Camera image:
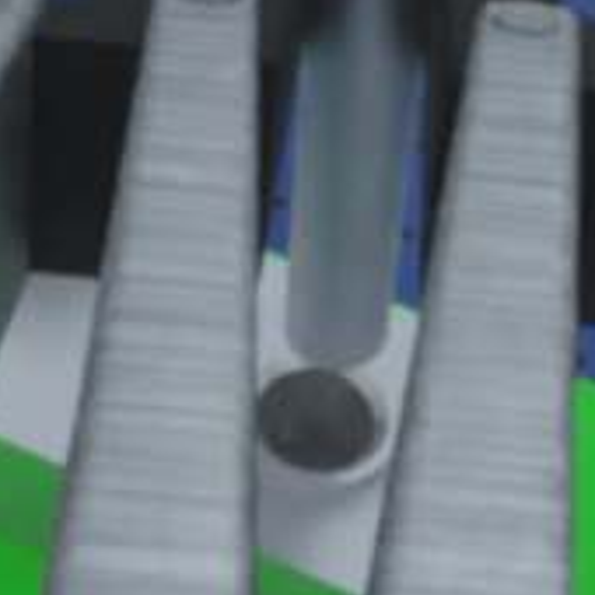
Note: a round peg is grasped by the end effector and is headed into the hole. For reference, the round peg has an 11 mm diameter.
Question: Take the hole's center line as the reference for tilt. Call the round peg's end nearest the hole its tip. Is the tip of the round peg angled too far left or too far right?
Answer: Too far right
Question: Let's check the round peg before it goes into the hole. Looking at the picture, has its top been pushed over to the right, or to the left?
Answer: Left
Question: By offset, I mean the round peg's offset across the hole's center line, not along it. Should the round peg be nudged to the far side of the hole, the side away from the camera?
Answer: No
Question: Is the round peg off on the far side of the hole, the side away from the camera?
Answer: Yes
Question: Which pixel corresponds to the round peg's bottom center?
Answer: (336, 328)
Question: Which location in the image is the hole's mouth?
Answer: (317, 411)
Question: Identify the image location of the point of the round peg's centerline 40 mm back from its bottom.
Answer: (364, 40)
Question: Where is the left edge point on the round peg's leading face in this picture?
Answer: (285, 317)
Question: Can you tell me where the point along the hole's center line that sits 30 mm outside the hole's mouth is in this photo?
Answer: (368, 219)
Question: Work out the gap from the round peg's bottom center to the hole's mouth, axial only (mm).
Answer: 8.8 mm
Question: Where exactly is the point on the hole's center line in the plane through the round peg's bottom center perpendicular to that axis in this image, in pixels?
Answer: (331, 358)
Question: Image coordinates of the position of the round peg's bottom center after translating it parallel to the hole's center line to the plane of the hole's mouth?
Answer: (322, 380)
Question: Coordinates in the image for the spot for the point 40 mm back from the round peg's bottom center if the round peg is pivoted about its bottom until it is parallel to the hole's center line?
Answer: (410, 46)
